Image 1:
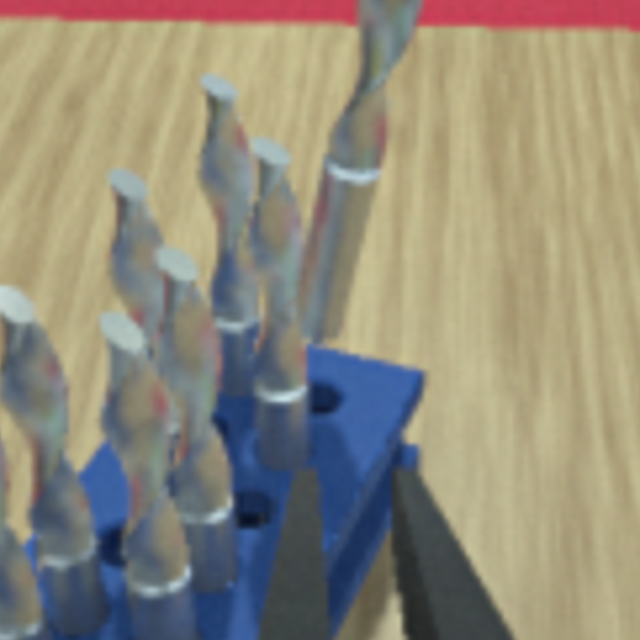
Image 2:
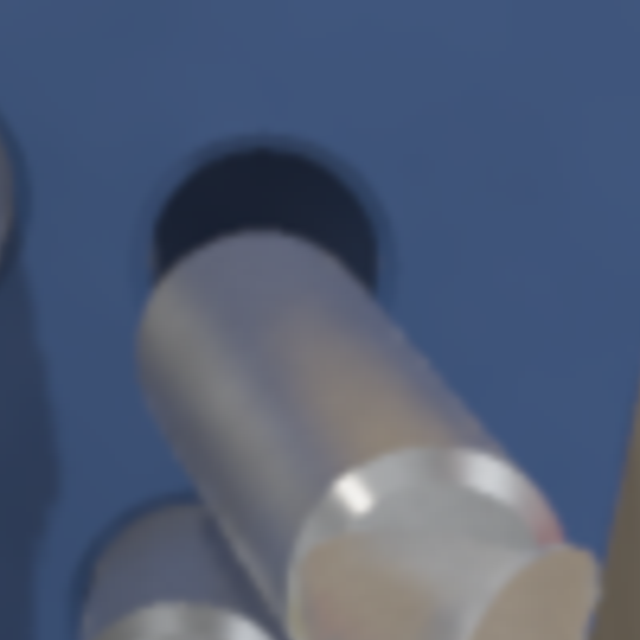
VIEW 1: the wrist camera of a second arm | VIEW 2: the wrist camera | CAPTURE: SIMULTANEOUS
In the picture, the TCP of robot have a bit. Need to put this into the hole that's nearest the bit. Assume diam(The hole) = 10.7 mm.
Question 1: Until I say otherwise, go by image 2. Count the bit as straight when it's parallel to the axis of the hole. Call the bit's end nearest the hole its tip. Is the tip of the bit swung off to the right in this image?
No.
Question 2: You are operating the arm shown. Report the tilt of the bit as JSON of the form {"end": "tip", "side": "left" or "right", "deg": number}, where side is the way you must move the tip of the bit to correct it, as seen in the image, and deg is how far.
{"end": "tip", "side": "right", "deg": 11}
